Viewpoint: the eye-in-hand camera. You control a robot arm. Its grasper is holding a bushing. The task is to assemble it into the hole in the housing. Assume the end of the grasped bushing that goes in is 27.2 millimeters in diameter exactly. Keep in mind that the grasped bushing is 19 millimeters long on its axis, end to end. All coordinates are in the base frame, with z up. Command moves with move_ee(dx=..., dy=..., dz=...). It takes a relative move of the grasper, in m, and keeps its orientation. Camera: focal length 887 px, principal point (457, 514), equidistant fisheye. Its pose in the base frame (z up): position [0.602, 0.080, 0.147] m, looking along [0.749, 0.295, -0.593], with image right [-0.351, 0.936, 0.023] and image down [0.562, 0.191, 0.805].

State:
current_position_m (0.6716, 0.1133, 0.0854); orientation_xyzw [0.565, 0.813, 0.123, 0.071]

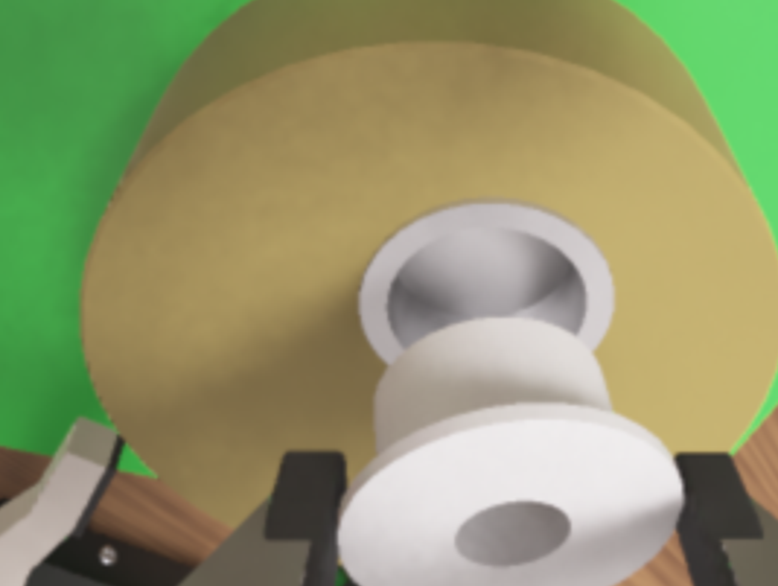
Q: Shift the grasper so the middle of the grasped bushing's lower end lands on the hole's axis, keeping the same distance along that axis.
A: move_ee(dx=0.0042, dy=0.0026, dz=0.0000)
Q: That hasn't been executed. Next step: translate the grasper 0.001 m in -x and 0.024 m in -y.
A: move_ee(dx=-0.0010, dy=-0.0240, dz=0.0000)
